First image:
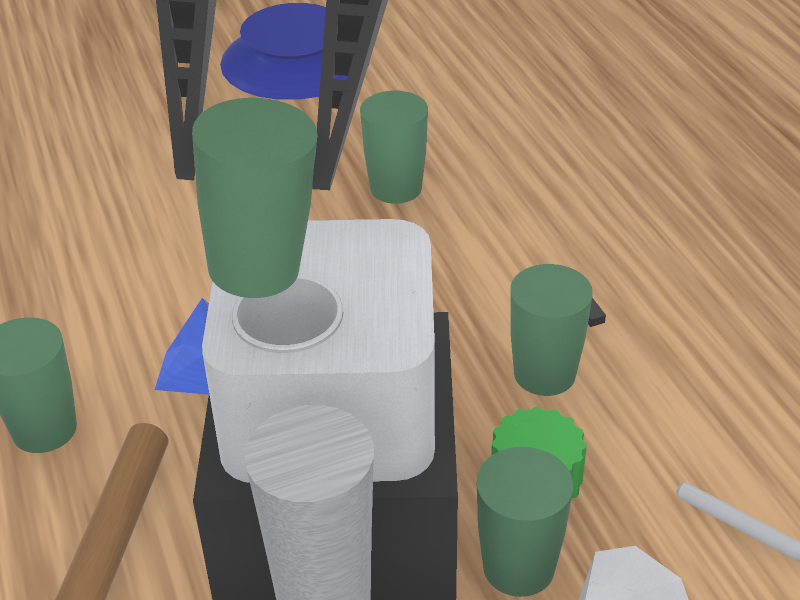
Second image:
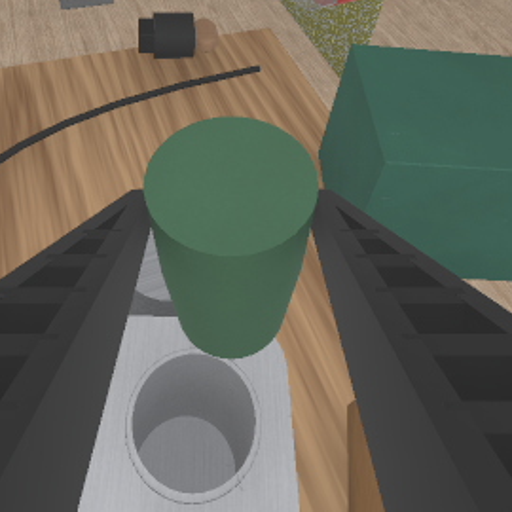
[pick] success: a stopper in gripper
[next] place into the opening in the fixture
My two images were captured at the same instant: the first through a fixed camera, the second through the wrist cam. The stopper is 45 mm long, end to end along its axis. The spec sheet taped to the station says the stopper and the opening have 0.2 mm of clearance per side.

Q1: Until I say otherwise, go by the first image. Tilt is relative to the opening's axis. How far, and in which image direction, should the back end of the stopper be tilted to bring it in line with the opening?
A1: 6° to the left
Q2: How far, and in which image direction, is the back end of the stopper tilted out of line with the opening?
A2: 6° to the right
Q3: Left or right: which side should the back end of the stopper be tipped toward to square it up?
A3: Left
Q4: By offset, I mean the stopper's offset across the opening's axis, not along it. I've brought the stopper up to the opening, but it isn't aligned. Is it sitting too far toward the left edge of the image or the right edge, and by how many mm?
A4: The left edge, 8 mm
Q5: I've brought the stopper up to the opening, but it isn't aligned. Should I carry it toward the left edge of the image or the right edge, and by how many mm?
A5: The right edge, 8 mm
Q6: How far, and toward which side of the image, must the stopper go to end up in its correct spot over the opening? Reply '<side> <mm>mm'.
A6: right 8mm
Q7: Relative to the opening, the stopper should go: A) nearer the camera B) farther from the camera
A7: B
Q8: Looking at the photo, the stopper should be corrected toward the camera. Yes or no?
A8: No
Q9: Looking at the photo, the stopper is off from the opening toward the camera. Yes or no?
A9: Yes
